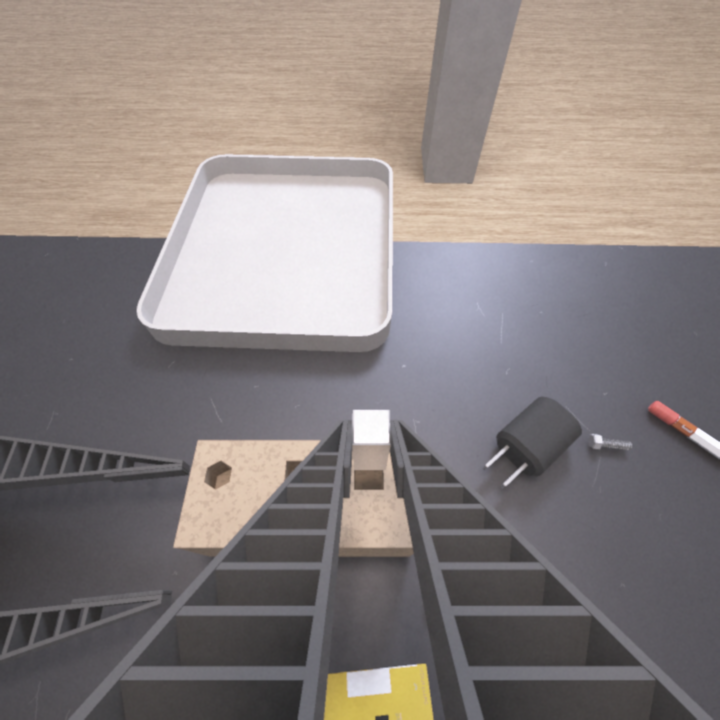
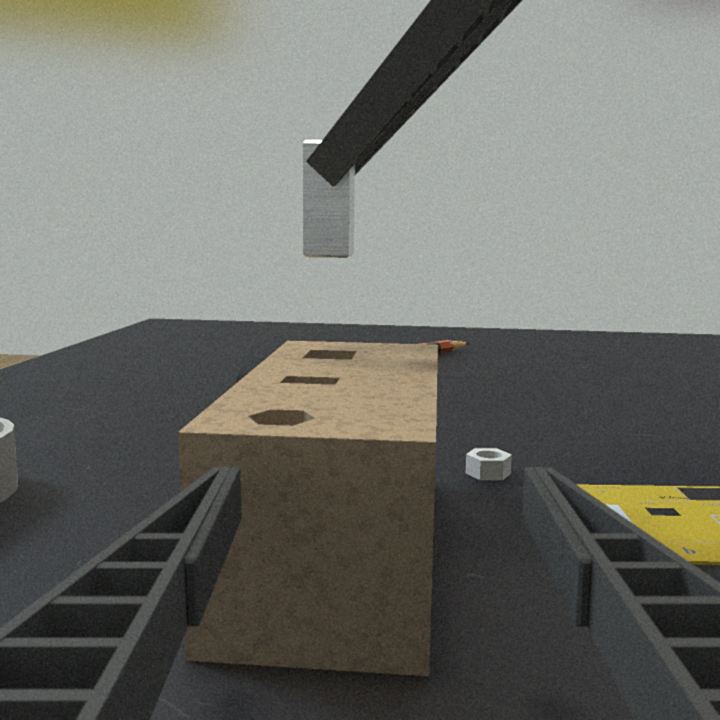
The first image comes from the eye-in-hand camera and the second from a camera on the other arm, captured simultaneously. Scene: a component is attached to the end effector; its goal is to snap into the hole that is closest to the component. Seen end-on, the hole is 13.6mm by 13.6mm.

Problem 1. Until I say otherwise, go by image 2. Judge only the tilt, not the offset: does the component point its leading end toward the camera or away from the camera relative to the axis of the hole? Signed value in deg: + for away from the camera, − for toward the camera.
0.0
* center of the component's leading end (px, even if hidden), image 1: (369, 455)
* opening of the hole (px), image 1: (368, 474)
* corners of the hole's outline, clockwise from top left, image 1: (354, 460), (383, 460), (384, 490), (353, 490)
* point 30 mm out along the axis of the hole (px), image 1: (369, 453)
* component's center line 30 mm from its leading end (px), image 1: (371, 426)
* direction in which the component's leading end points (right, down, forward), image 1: [0.00, 0.52, 0.86]
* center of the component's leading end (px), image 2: (329, 256)
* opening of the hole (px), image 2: (330, 354)
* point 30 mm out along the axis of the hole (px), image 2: (330, 246)
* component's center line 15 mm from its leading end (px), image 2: (329, 200)
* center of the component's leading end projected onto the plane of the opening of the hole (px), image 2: (328, 354)
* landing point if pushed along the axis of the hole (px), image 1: (368, 473)
